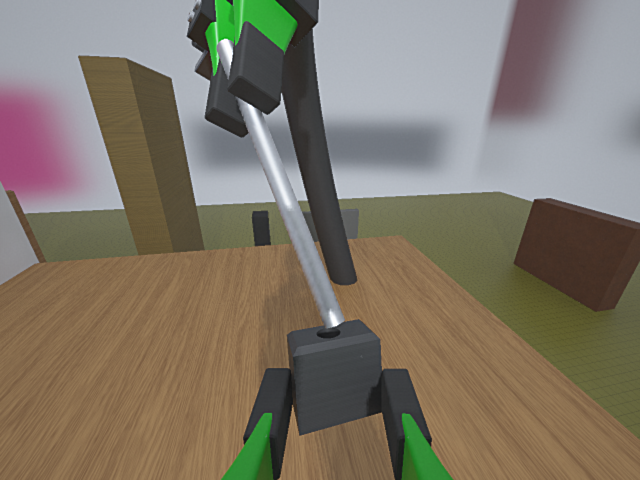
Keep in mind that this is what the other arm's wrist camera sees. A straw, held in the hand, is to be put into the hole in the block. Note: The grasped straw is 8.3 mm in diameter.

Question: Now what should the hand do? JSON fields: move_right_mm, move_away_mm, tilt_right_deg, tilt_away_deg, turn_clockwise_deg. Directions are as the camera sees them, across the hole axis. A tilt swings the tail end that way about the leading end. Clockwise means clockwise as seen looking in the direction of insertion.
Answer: {"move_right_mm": -2.8, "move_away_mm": 2.7, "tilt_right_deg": 18, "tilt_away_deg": -12, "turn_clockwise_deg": 0}
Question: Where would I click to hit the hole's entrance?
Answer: (328, 332)
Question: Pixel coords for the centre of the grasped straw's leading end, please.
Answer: (335, 323)
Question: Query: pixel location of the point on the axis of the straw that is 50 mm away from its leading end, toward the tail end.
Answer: (288, 206)
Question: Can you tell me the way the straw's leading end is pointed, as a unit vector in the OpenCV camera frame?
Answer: [0.37, 0.92, -0.10]
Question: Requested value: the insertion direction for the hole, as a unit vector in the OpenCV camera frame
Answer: [0.06, 0.99, 0.10]
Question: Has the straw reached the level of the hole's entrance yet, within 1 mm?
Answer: no
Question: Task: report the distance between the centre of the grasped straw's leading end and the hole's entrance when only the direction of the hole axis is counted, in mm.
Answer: 4.7 mm
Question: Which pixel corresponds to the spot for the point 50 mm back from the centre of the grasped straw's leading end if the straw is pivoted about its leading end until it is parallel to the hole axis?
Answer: (326, 193)
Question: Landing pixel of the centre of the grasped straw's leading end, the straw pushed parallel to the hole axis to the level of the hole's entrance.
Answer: (335, 335)
